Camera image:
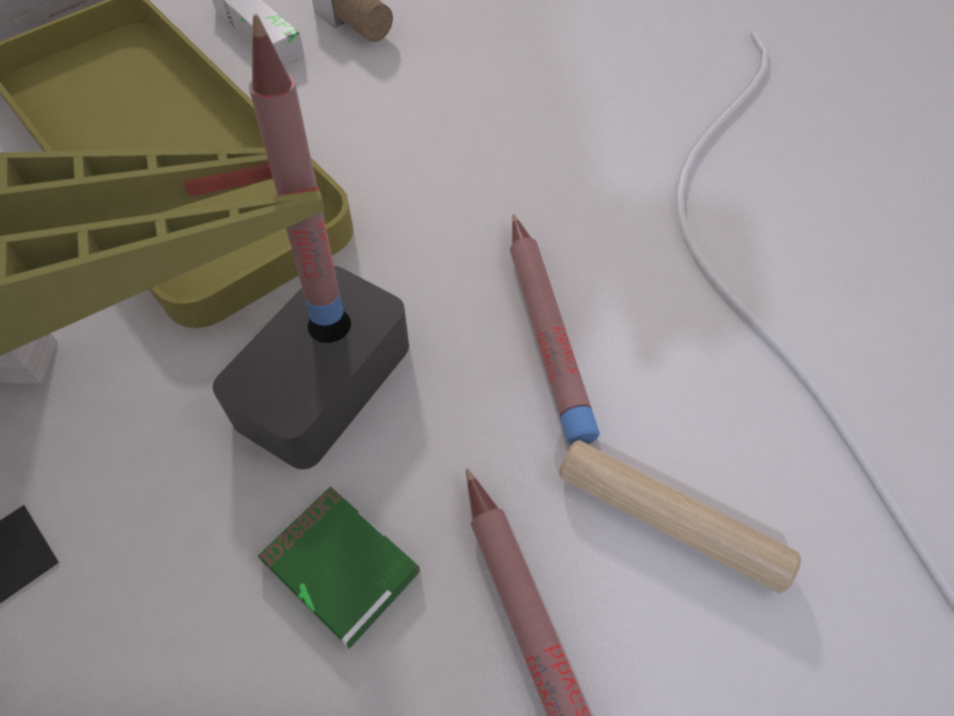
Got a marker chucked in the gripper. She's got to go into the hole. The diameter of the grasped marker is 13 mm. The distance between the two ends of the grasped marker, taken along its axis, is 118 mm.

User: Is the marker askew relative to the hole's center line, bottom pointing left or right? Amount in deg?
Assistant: Left, 1°
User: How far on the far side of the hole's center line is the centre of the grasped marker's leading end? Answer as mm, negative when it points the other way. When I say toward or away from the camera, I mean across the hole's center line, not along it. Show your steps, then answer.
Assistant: Bottom at [326, 314], hole at [329, 325]
Gap along the axis ≈ 1.6 mm
Pushed straight in, it lands at [327, 316]
Its miss has a component of 8.7 px to the far side
Scale that way ≈ 2.08 px/mm
Offset = 8.7 / 2.08 = 4.2 mm
Answer: 4.2
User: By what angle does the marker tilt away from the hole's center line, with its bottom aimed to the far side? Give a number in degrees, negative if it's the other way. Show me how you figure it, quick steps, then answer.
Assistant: Bottom at [326, 314]
50 mm back along its center line: [302, 214]
If it were straight, that would be at [301, 225]
The difference has a component of 10.6 px to the far side
At about 2.22 px/mm, that's 10.6 / 2.22 = 4.8 mm
Its top leans asin(4.8 / 50) = 6° that way, so its bottom points to the near side
Answer: -6
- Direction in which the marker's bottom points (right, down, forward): [0.00, 0.62, 0.79]
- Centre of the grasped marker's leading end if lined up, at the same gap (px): [328, 322]
